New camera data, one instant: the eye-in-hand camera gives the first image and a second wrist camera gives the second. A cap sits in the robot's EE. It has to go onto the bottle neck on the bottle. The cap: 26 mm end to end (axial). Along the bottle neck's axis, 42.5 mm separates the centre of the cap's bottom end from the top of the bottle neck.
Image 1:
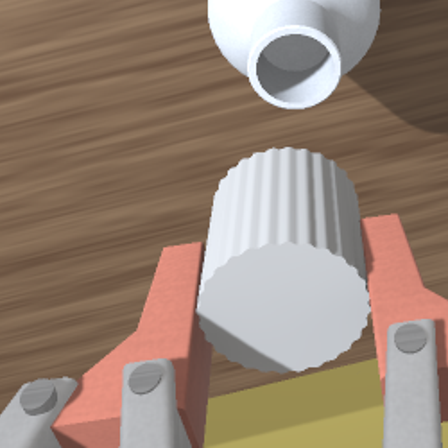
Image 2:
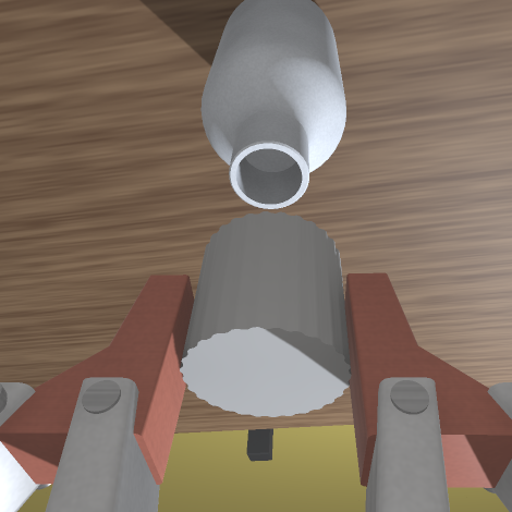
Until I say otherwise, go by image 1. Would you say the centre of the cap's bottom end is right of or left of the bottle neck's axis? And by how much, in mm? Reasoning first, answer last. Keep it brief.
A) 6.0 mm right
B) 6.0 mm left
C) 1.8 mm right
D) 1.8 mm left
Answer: Leading end at (286, 207), bottle neck at (295, 69)
Gap along the axis ≈ 42.5 mm
Pushed straight on, it lands at (287, 98)
Its miss has a component of 7.6 px left
Scale that way ≈ 4.11 px/mm
Offset = 7.6 / 4.11 = 1.8 mm
Answer: D
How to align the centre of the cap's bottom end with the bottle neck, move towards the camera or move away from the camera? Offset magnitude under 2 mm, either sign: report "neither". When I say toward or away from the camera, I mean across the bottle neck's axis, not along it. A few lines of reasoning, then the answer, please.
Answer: Image 1: leading end at (286, 207), bottle neck at (295, 69)
Image 2: leading end at (272, 265), bottle neck at (269, 178)
Let g be the gap along the axis, d the offset away from image 1's camera, and s the offset to the right in image 1
s ≈ -1.8 mm
In image 1 it looks 26.7 mm out along the axis: 0.46 g + 0.89 d + 0.01 s = 26.7
In image 2 it looks 17.3 mm out along the axis: 0.56 g - 0.83 d - 0.02 s = 17.3
Solving: g = 42.7 mm, d = 8.0 mm
Answer: towards
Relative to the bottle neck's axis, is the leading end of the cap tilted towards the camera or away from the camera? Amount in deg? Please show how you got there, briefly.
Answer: Leading end at (286, 207)
20 mm back along its center line: (285, 283)
If it were straight, that would be at (285, 283)
The difference has a component of 0.0 px away from the camera
At about 4.58 px/mm, that's 0.0 / 4.58 = 0.0 mm
Its tail end leans asin(0.0 / 20) = 0° that way
Answer: 0°
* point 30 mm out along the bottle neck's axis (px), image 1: (295, 137)
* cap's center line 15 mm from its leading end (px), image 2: (269, 323)
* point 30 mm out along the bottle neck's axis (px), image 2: (263, 250)
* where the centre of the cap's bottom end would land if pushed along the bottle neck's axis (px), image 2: (278, 153)
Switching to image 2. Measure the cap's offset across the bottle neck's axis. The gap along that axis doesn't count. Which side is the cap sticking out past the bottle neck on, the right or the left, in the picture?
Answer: right
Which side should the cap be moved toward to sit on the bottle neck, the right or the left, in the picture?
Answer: left
